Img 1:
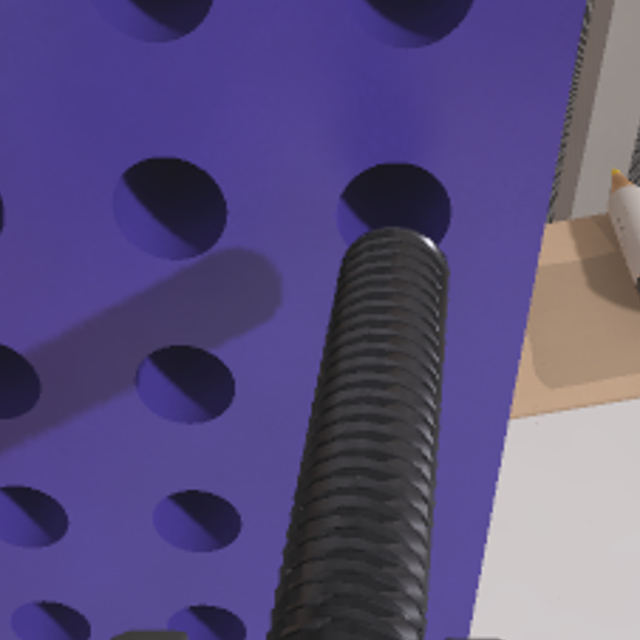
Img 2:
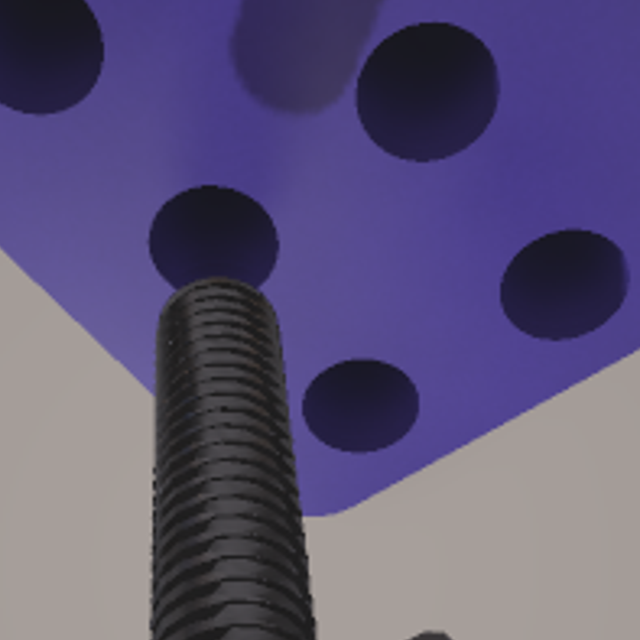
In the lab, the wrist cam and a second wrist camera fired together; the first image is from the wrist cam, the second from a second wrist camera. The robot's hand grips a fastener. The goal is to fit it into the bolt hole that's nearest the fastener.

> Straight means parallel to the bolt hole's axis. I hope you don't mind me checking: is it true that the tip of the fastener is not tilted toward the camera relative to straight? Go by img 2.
Yes
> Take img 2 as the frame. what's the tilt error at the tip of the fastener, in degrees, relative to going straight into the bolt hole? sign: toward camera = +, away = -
-4.3°
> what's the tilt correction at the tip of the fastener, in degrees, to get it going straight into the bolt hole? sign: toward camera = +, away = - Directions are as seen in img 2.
+4.3°
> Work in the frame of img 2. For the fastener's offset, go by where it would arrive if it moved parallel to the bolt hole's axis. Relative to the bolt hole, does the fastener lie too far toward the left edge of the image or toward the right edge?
It lies too far toward the right edge.
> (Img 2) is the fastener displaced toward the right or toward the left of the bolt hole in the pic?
toward the right
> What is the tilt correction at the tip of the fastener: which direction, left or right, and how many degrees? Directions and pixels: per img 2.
Right, 4.1°
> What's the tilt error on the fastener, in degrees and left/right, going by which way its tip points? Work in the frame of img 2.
4.1° left
